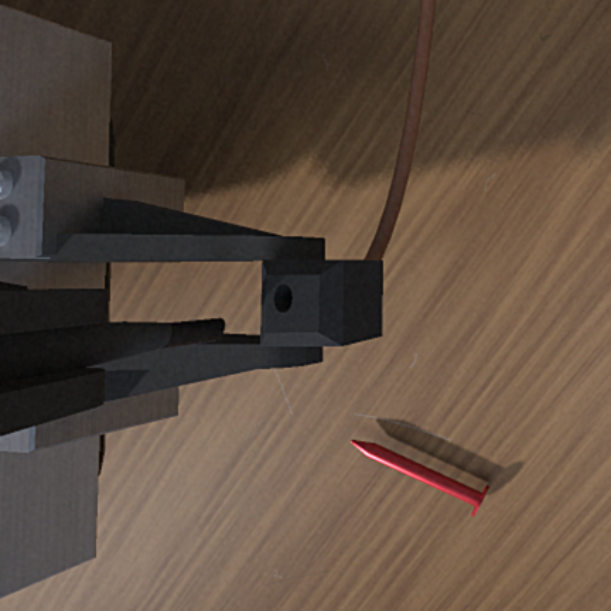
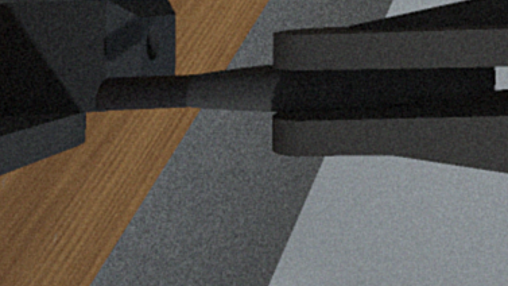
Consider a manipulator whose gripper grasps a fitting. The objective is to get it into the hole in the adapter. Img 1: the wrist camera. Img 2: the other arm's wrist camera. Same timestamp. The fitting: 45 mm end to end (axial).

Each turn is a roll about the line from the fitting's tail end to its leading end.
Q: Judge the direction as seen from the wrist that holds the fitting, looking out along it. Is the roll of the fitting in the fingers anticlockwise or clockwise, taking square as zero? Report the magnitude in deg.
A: Clockwise, 26°
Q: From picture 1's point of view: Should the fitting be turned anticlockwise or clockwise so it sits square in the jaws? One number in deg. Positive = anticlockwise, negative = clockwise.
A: 26
